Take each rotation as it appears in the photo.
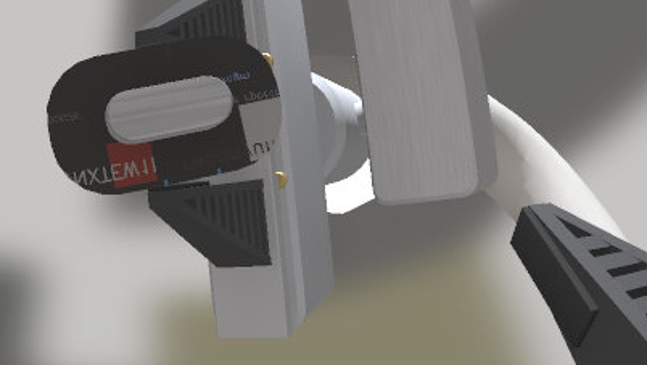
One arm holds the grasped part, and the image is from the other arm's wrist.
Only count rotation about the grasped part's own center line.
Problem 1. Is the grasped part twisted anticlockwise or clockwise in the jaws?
anticlockwise

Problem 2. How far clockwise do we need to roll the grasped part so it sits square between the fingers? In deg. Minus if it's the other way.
7
